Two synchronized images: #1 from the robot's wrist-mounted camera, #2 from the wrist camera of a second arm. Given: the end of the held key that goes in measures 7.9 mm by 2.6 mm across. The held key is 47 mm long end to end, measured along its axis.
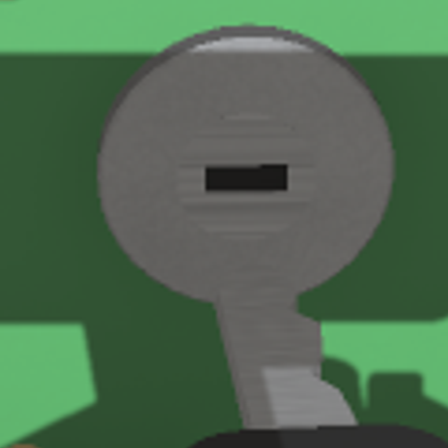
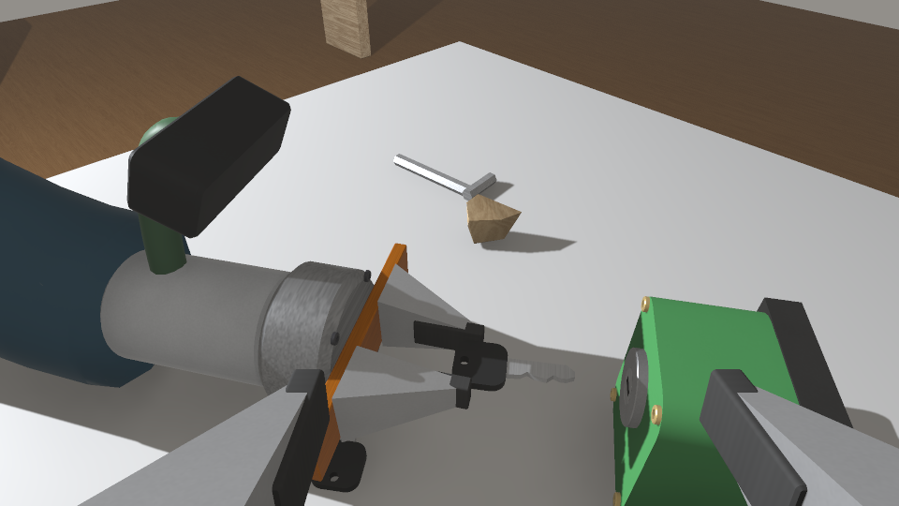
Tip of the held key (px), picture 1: (256, 277)
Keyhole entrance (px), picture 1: (246, 178)
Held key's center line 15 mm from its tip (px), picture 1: (283, 367)
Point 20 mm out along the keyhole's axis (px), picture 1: (265, 274)
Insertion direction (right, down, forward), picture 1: [-0.03, -0.43, 0.90]
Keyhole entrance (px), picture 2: (627, 386)
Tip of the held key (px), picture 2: (574, 376)
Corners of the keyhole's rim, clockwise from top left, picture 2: (628, 375), (629, 393), (627, 397), (626, 379)
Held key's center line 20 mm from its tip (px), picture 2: (522, 370)
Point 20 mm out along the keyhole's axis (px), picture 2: (574, 377)
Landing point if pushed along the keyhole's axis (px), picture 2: (627, 385)
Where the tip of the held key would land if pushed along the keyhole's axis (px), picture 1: (238, 182)
